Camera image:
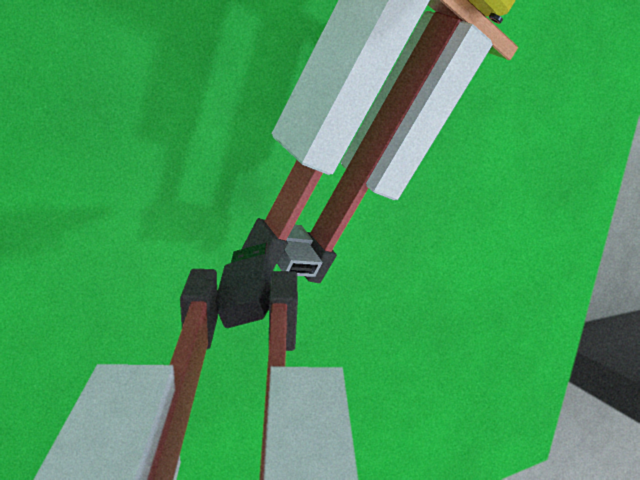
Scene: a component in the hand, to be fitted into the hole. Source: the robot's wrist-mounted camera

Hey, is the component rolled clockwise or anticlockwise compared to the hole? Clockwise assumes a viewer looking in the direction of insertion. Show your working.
Across its tip, its midline runs from [235, 256] to [268, 247]
Matched to the hole, that would run from [235, 246] to [268, 257]
So it's rolled about 38° anticlockwise
So: anticlockwise

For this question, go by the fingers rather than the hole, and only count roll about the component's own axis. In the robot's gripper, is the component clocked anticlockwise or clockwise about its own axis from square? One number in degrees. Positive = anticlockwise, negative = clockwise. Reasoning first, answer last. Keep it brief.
Across its tip, its midline runs from [235, 256] to [268, 247]
Square in the fingers, that would run from [234, 251] to [269, 252]
So it's rolled about 19° anticlockwise
So: 19

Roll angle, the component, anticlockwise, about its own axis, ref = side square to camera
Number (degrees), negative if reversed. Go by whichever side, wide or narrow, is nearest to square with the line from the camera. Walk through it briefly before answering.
Across its tip, its midline runs from [235, 256] to [268, 247]
Square to the camera, that would run from [234, 249] to [269, 254]
So it's rolled about 27° anticlockwise
So: 27

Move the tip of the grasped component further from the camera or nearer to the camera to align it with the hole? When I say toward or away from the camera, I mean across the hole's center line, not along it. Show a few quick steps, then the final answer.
Tip at [252, 252], hole at [303, 268]
Gap along the axis ≈ 4.5 mm
Pushed straight in, it lands at [247, 244]
Its miss has a component of 50.1 px nearer to the camera
Scale that way ≈ 1.88 px/mm
Offset = 50.1 / 1.88 = 26.6 mm
So: further

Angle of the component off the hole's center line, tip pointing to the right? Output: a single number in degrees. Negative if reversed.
15

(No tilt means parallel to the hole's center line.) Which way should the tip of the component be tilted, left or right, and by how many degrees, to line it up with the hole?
Left, 15 degrees

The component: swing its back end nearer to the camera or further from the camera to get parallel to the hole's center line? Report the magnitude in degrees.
further, 23°
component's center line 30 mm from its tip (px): [244, 299]
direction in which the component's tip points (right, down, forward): [-0.06, -0.42, 0.91]
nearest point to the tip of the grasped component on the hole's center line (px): [308, 276]
